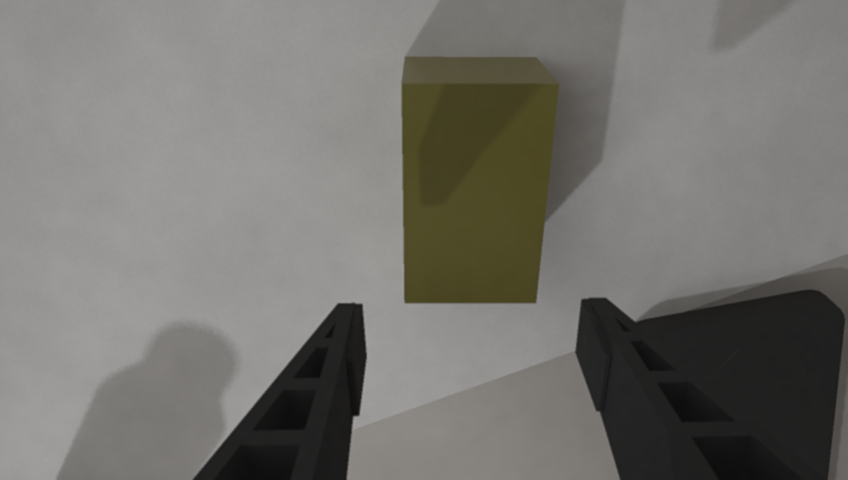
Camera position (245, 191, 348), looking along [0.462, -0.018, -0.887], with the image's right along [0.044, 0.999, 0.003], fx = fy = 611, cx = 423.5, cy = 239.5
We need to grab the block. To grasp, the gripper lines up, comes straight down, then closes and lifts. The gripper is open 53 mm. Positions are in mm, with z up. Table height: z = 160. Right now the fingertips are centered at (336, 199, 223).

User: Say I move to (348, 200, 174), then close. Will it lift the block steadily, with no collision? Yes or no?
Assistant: Yes

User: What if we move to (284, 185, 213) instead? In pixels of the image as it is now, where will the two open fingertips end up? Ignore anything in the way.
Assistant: (286, 119) and (521, 113)

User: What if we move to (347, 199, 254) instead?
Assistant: (357, 460) and (606, 455)
